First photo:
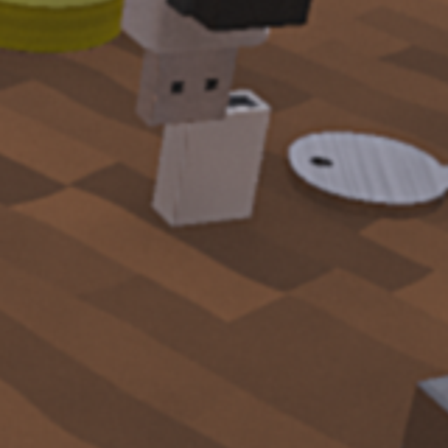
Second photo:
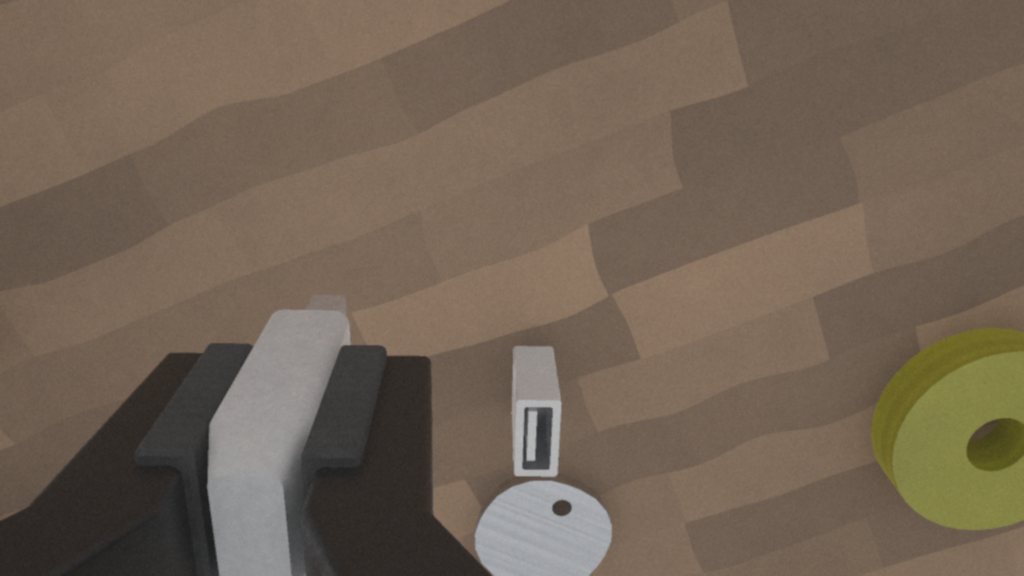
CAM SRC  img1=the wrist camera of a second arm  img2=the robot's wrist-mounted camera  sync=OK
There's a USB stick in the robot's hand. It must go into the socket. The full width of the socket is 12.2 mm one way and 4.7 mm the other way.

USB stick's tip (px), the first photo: (180, 117)
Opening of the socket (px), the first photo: (220, 103)
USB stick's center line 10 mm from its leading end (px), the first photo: (191, 50)
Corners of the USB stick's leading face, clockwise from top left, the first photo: (134, 114), (210, 106), (226, 120), (149, 127)
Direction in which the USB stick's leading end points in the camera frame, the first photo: [-0.07, 0.87, 0.48]
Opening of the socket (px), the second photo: (537, 439)
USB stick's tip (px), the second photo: (331, 334)
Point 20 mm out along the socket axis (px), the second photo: (544, 515)
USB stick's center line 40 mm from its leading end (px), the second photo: (257, 520)
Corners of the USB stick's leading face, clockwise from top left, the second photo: (312, 294), (345, 294), (349, 372), (317, 372)
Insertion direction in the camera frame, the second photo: [-0.02, -0.39, 0.92]
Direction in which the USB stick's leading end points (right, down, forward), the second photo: [-0.02, -0.39, 0.92]
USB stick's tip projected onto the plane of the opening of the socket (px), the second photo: (347, 294)
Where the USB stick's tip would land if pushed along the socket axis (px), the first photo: (166, 204)

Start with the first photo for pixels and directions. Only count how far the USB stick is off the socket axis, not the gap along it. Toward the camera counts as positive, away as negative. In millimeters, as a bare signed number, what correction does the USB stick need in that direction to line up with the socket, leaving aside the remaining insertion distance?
-39

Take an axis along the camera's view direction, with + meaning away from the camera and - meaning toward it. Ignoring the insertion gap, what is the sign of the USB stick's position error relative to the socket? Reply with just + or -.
-

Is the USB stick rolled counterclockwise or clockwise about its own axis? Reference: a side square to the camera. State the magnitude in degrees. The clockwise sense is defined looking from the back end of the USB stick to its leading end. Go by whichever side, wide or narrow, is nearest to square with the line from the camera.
Counterclockwise, 31.8 degrees

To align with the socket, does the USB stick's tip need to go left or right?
Right

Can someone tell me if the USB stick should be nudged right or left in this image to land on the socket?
It should be nudged right.
